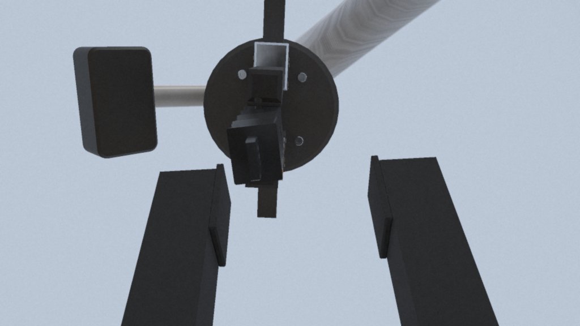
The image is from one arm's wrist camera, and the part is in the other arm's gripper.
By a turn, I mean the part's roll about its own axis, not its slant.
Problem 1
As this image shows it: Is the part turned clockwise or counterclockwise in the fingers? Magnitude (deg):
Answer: 9° counterclockwise

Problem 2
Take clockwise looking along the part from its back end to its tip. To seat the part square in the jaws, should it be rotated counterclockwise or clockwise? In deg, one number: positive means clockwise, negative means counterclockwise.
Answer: -9

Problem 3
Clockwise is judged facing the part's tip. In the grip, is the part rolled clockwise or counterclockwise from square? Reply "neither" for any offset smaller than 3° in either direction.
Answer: Counterclockwise
